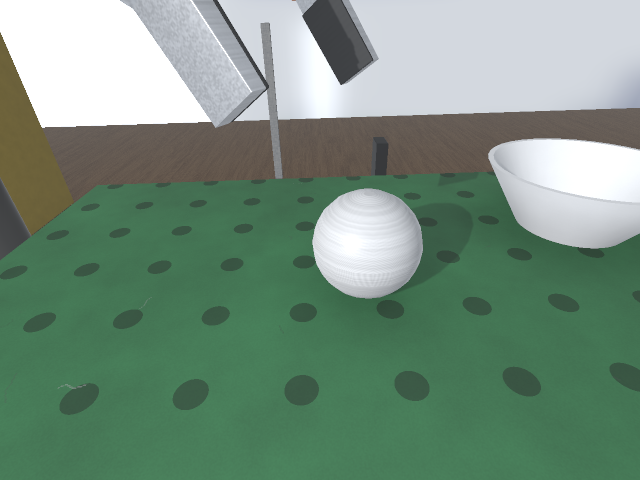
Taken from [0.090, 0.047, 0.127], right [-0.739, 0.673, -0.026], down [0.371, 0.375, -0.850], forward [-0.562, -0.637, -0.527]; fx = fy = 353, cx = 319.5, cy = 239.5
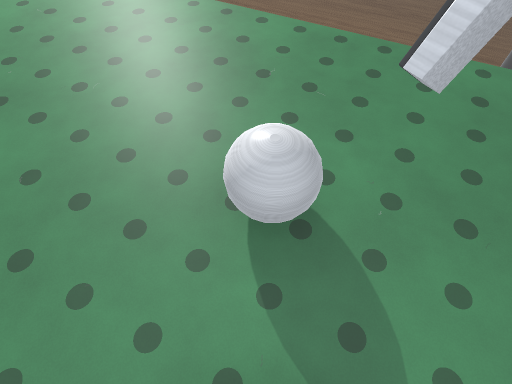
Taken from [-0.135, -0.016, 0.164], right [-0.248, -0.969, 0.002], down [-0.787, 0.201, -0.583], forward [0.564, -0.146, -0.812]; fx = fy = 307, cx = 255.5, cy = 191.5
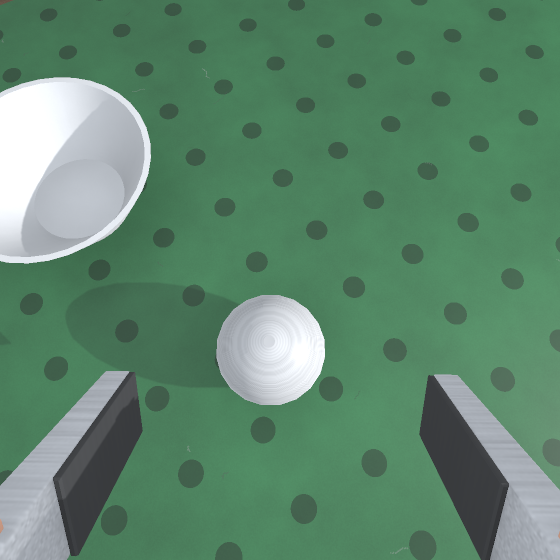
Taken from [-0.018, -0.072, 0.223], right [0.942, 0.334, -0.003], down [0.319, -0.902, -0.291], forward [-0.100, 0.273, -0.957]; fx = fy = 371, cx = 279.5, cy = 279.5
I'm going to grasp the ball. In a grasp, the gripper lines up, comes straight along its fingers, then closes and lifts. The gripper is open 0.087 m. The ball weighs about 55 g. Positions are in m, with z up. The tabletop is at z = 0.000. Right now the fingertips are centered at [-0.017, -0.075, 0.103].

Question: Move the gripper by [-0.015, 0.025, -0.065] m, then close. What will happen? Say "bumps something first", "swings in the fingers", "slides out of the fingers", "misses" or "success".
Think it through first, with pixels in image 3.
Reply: Open fingertips: [181, 338] and [356, 340]
Their height above the table: 0.038 m
Way in: clear.
The fingers overlap it by 0.022 m from their tips.
Width at the pads: 0.053 m
Once gripped, the pads press on it about 15° from head-on.
Weight: about 55 g
Center of mass: [270, 348]
The pads can hold that.
Answer: success

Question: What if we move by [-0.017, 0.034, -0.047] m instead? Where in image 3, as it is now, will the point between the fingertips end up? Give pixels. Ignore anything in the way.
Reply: [272, 313]

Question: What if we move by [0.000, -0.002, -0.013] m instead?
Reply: [279, 407]

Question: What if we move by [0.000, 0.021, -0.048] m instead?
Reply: [296, 353]

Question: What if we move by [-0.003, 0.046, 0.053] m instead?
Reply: [343, 184]

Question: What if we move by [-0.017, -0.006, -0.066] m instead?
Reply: [244, 399]

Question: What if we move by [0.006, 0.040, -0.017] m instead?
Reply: [330, 301]

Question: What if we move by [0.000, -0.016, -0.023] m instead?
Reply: [266, 446]

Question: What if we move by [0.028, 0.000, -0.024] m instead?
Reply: [352, 428]
